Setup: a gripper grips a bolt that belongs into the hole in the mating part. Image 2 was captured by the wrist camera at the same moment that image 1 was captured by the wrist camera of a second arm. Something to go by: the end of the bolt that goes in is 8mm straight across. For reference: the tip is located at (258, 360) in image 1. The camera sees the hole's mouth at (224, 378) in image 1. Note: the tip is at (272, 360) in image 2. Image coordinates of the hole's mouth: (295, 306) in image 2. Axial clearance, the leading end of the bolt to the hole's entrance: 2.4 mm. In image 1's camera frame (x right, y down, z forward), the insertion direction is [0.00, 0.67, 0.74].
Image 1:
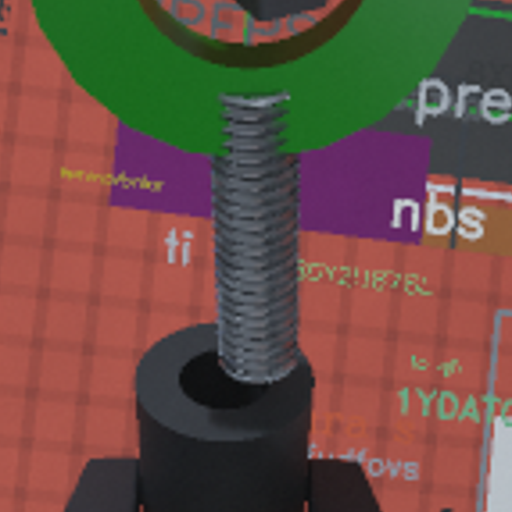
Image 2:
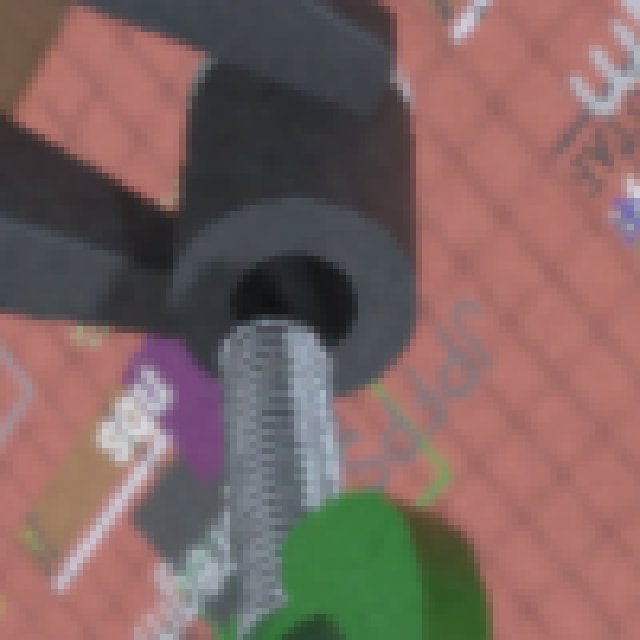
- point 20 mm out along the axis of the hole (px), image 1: (226, 208)
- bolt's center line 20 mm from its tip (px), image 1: (255, 177)
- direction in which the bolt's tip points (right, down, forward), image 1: [0.04, 0.72, 0.70]
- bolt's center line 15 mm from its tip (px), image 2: (285, 498)
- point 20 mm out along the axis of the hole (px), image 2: (291, 492)
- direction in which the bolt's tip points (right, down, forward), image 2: [-0.07, -0.76, 0.64]
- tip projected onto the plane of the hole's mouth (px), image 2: (273, 339)
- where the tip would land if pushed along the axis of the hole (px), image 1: (257, 379)

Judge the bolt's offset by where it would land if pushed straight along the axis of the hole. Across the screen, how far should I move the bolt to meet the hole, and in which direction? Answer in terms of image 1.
3.3 mm to the left

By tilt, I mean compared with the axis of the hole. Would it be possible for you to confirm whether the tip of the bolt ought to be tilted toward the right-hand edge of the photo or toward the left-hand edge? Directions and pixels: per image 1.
It ought to be tilted toward the left-hand edge.

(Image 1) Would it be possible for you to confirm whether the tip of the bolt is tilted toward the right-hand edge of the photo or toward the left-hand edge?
It is tilted toward the right-hand edge.

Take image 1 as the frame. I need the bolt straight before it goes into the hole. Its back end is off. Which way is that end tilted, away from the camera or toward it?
Away from the camera.
